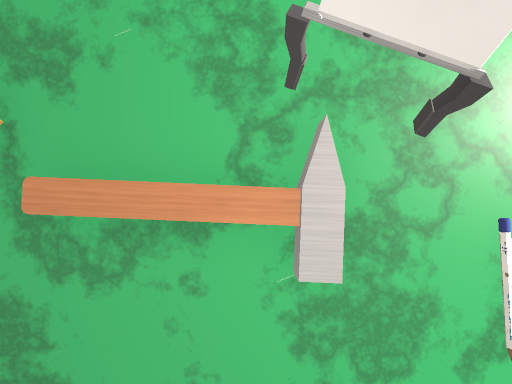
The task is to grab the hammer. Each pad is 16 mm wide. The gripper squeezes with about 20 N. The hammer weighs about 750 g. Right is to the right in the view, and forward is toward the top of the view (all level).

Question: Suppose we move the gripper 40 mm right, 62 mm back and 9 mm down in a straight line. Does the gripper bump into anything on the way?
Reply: Yes.
